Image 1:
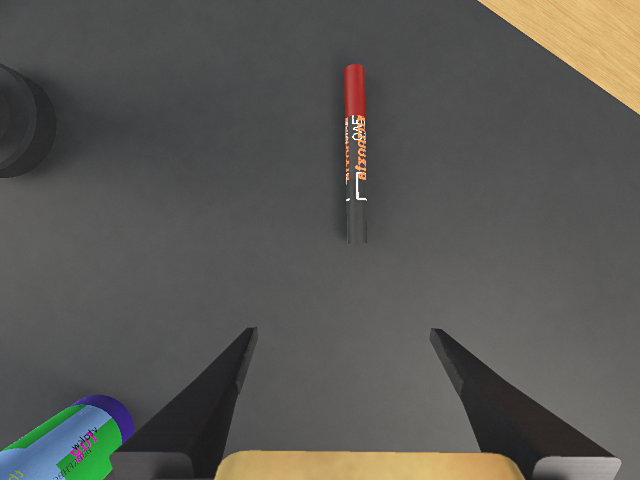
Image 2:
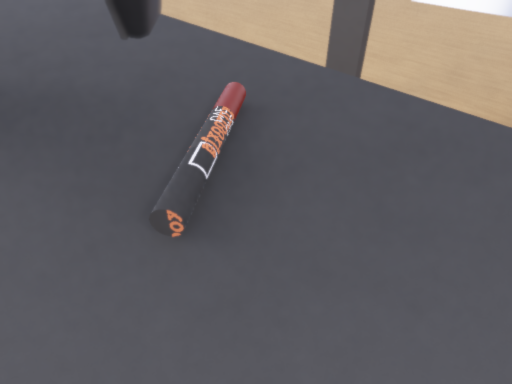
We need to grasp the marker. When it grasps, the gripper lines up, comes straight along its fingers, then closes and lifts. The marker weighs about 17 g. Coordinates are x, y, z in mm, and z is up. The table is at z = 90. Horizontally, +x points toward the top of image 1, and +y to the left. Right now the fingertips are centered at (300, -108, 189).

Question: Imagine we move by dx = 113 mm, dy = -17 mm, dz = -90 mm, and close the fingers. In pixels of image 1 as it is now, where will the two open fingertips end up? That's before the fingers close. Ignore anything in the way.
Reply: (304, 156) and (410, 156)

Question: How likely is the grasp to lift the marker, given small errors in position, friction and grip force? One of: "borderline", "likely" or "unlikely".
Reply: borderline
